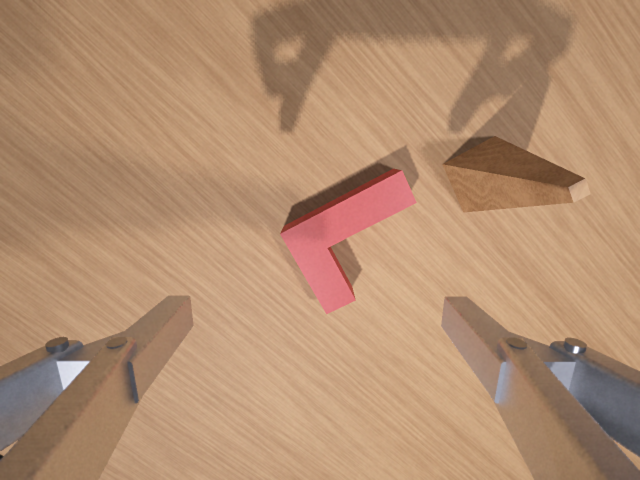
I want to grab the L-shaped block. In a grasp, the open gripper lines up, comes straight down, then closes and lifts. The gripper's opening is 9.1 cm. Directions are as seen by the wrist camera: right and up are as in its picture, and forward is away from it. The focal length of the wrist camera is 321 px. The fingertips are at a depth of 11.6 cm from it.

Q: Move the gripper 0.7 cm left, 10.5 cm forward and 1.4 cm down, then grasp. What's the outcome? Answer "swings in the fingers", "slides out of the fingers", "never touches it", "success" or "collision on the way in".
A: success
